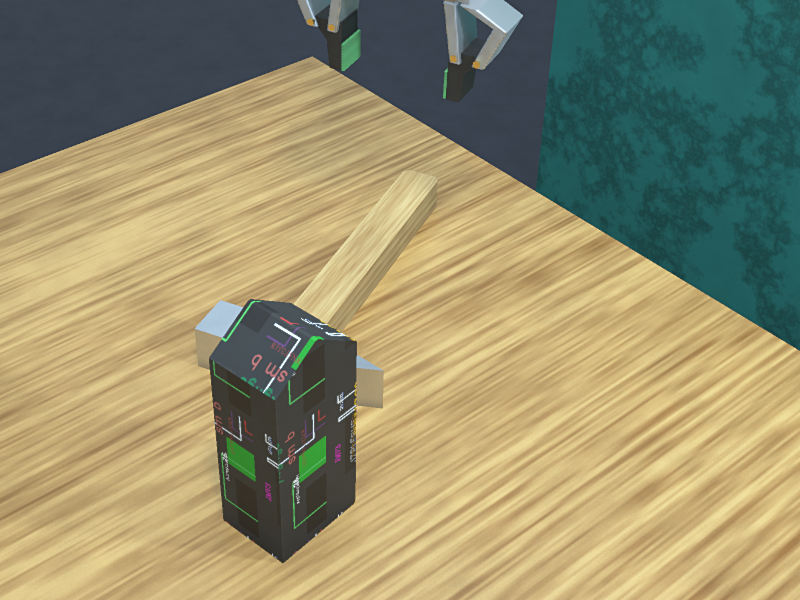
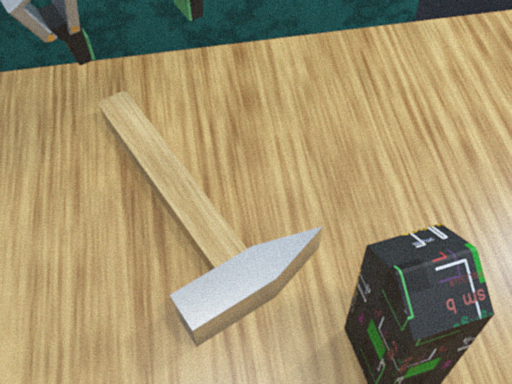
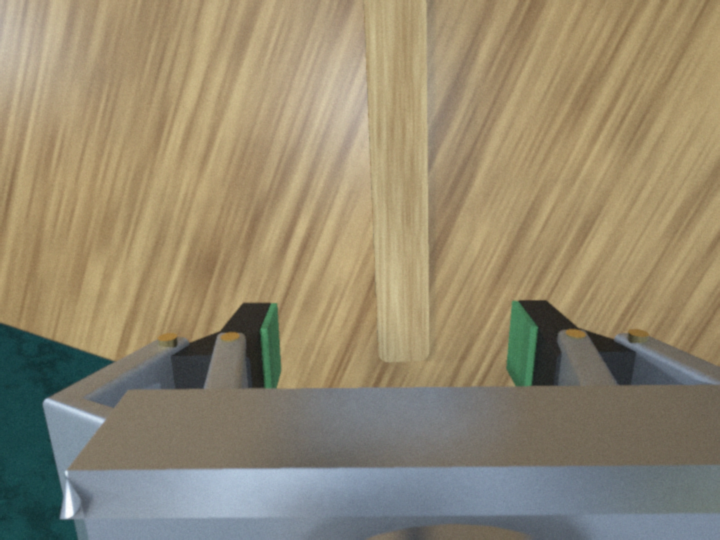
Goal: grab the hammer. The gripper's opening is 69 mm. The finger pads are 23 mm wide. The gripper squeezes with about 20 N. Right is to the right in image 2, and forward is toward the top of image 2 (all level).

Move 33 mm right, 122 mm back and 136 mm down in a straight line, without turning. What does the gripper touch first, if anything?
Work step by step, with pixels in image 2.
Path of the gripper's tip: [136, 30] to [194, 285]
Height above the table: 140 mm to 5 mm
After 162 mm, a finger hits the hammer at [237, 243].
Answer: The hammer
